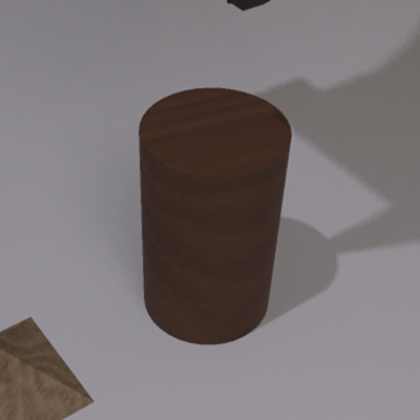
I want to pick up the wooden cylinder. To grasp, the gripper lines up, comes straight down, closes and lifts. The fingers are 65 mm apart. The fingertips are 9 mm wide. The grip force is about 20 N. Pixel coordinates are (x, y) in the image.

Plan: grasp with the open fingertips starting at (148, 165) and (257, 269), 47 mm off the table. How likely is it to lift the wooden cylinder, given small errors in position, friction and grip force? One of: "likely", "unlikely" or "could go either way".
likely
